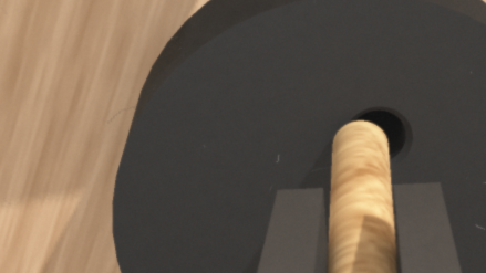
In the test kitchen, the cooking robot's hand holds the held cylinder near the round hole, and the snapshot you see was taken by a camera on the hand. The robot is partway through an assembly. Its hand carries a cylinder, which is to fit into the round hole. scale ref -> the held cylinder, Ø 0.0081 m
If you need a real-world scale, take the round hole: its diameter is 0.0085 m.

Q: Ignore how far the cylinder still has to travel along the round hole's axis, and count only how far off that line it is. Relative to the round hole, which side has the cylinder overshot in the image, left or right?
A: Left

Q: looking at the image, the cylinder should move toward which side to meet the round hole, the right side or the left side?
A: the right side

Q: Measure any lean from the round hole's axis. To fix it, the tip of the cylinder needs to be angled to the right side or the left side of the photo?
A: It needs to be angled to the left side.

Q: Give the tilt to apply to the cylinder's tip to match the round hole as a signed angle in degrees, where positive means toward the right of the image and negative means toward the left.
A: -5.1°

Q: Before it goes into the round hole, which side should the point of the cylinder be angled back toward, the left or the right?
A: It should be angled back toward the left.
